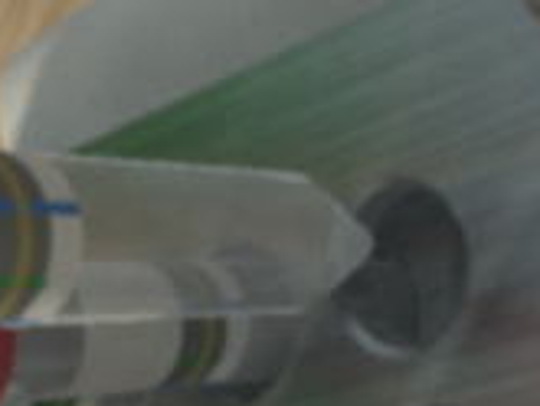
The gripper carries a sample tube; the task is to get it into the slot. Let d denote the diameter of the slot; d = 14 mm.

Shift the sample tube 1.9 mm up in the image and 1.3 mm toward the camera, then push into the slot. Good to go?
No. That move goes the wrong way. Tilt the sample tube's back end 4° away from the camera, pivoting on its leading end. Move the sample tube 1.9 mm down in the image and 1.3 mm toward the camera. Then slide it straight in.
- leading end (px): (359, 244)
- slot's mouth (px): (395, 267)
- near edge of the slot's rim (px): (462, 267)
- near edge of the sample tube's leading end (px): (372, 244)
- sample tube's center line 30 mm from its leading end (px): (104, 240)
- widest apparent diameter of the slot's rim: 164 px
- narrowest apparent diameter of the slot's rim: 127 px
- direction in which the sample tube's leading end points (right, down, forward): [0.56, -0.06, 0.83]
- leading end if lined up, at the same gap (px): (371, 267)
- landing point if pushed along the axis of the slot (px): (383, 244)
